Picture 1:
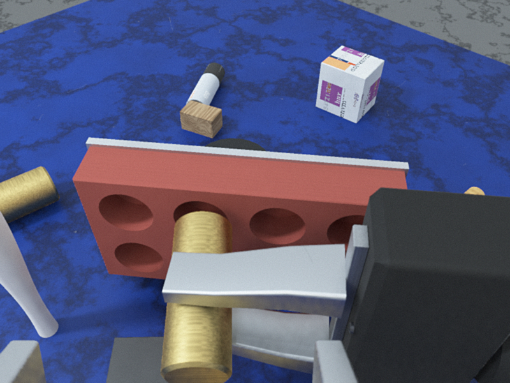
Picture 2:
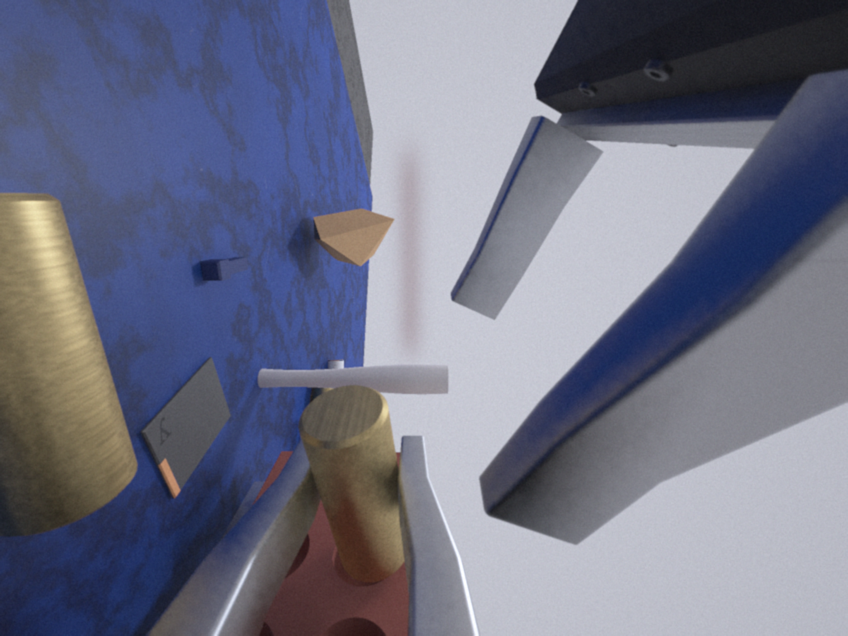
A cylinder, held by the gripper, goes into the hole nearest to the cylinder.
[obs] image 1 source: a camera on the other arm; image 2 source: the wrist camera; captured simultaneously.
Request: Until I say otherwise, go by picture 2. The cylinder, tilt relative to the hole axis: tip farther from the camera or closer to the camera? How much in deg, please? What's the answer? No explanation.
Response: 7° farther

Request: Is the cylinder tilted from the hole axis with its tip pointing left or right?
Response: Right

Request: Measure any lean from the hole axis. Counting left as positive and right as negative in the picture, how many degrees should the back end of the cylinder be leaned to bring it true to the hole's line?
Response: -6°

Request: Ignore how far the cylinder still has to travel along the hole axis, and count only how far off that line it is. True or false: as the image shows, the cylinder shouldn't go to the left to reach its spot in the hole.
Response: False

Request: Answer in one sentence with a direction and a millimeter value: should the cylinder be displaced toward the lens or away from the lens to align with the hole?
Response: It should be displaced 4.4 mm away from the lens.
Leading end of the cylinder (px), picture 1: (203, 226)
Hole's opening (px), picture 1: (200, 220)
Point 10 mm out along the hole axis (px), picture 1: (197, 233)
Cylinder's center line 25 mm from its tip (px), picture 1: (201, 266)
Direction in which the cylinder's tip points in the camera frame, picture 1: [-0.03, -0.77, 0.63]
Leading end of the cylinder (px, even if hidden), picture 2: (375, 546)
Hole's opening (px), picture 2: (367, 551)
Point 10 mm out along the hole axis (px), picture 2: (366, 536)
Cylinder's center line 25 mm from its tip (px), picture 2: (367, 511)
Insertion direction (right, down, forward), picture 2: [0.00, 0.94, 0.35]
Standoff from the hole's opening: 8.3 mm
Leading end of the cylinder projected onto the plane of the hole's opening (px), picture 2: (376, 559)
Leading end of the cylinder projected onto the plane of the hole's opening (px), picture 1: (206, 215)
